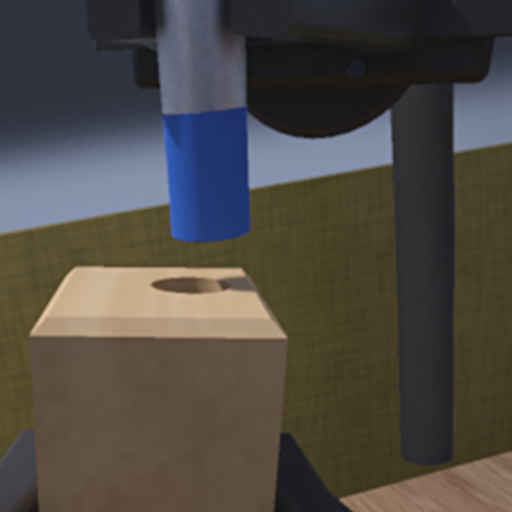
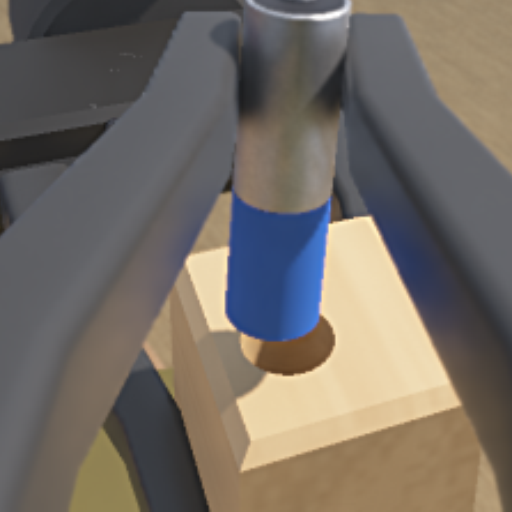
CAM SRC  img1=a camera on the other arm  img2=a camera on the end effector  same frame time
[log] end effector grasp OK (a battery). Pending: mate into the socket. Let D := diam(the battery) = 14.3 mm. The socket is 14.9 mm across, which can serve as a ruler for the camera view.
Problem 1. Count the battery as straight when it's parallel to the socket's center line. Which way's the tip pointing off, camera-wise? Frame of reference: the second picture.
Toward the camera.

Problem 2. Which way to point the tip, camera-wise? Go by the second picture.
Away from the camera.

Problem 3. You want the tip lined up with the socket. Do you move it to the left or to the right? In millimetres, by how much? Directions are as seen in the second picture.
2.4 mm right

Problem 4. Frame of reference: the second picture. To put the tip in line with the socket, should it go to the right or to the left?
right

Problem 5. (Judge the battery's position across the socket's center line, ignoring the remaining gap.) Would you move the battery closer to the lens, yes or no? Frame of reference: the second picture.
No

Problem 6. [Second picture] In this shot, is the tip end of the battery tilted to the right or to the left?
It's tilted to the left.

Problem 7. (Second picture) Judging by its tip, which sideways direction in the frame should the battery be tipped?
Right

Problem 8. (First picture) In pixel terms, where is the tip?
(211, 233)

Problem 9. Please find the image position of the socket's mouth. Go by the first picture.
(191, 285)

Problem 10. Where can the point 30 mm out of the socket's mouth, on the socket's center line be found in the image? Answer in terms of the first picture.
(196, 108)

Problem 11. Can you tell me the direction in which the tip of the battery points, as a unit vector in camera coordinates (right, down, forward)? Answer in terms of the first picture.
[0.10, 0.90, 0.43]

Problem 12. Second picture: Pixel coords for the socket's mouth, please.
(287, 338)

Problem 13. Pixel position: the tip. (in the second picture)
(272, 311)

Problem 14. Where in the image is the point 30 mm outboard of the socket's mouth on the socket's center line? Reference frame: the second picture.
(289, 180)

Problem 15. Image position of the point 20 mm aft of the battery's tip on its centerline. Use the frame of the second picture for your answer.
(281, 193)

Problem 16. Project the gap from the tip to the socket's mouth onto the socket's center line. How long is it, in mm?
9.0 mm

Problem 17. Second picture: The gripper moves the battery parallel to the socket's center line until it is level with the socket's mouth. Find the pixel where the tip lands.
(271, 356)

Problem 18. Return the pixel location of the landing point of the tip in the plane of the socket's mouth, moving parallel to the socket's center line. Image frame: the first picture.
(209, 282)

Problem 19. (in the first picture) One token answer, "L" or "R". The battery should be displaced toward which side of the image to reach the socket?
L

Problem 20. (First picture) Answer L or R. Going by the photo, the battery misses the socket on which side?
R
